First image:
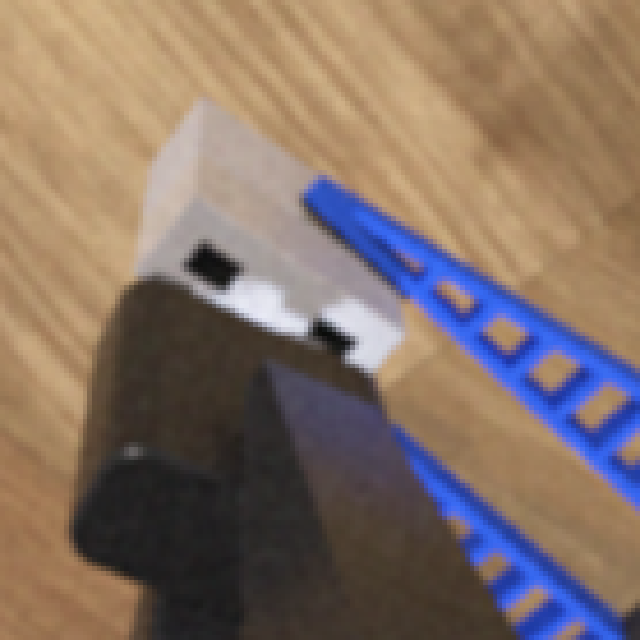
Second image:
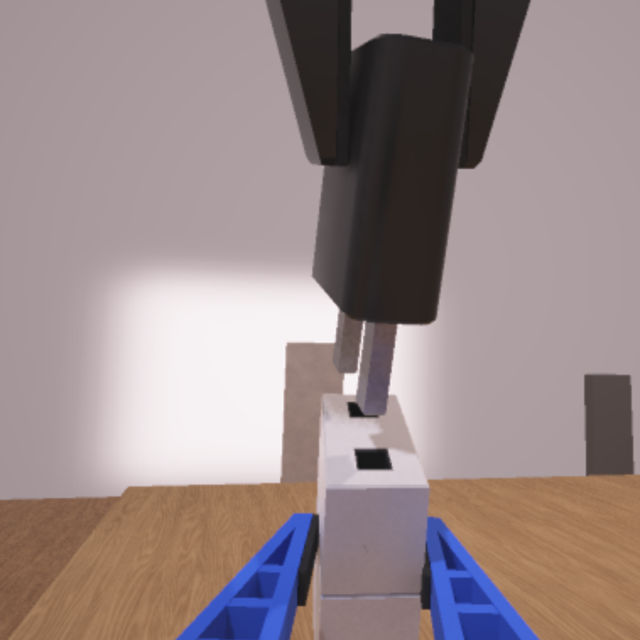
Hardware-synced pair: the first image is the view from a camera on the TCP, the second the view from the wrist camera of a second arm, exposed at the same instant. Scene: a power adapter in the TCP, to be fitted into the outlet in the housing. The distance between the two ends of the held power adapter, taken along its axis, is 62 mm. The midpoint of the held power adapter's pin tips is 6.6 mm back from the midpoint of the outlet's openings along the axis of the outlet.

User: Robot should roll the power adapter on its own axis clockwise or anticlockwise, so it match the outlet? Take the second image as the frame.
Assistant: clockwise

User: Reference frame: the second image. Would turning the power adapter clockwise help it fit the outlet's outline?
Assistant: Yes.

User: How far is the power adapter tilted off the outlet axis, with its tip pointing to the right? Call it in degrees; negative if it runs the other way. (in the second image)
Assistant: -4.1

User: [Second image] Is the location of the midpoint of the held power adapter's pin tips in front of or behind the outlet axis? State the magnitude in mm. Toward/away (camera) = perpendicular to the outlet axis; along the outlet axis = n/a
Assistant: 5.3 mm behind

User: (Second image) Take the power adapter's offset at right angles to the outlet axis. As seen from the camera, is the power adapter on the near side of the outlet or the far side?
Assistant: far

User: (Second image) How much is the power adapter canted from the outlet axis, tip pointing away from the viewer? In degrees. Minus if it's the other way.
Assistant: -0.9
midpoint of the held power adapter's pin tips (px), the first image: (234, 317)
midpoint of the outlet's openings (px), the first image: (271, 305)
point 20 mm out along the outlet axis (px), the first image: (275, 372)
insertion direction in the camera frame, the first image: [-0.02, -0.31, 0.95]
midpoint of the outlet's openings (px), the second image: (367, 432)
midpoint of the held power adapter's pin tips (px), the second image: (356, 388)
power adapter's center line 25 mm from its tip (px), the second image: (372, 260)
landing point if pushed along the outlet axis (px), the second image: (354, 420)
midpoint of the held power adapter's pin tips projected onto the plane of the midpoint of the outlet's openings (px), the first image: (234, 296)
